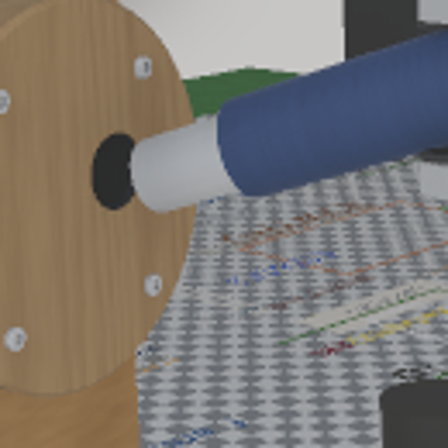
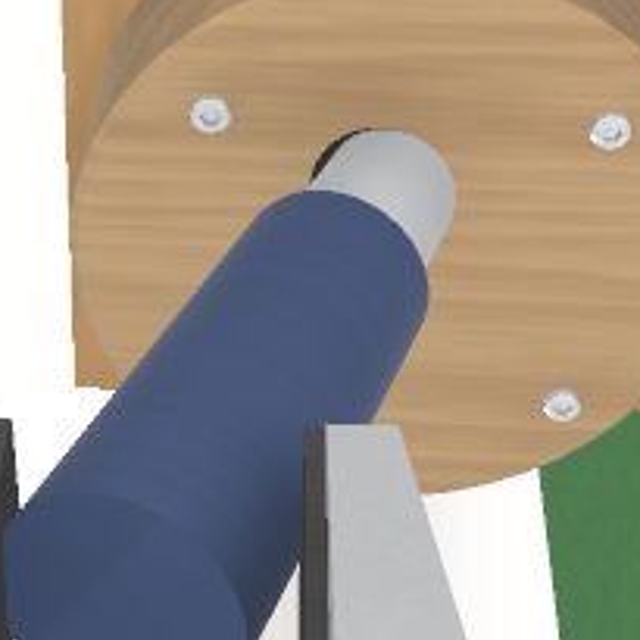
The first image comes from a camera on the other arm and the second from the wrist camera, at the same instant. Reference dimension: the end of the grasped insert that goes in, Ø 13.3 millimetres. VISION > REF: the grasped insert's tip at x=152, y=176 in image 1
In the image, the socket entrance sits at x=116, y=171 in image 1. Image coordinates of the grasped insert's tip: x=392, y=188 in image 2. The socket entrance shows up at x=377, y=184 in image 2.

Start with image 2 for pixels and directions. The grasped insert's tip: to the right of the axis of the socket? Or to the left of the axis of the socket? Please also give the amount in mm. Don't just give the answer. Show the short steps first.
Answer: Tip at x=392, y=188, socket at x=377, y=184
Gap along the axis ≈ 5.4 mm
Pushed straight in, it lands at x=389, y=158
Its miss has a component of 14.4 px to the right
Scale that way ≈ 9.76 px/mm
Offset = 14.4 / 9.76 = 1.5 mm
=> Right, 1.5 mm

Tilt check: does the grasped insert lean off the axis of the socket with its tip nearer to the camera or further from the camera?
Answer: Further

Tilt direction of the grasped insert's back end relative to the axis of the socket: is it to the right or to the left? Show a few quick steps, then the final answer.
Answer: Tip at x=392, y=188
50 mm back along its center line: x=207, y=472
If it were straight, that would be at x=424, y=576
The difference has a component of 207.2 px to the left
At about 13.77 px/mm, that's 207.2 / 13.77 = 15.0 mm
Its back end leans asin(15.0 / 50) = 17° that way, so its tip points to the right
=> Left

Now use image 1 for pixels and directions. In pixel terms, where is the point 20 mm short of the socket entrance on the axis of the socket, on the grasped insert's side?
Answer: x=207, y=183

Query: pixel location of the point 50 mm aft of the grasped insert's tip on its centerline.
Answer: x=403, y=100

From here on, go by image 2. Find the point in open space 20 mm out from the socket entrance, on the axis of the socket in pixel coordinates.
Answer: x=385, y=305

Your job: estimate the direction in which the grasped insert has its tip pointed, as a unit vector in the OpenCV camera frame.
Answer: [0.32, -0.37, 0.87]

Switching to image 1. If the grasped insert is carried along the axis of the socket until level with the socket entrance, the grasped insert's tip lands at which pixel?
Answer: x=128, y=173
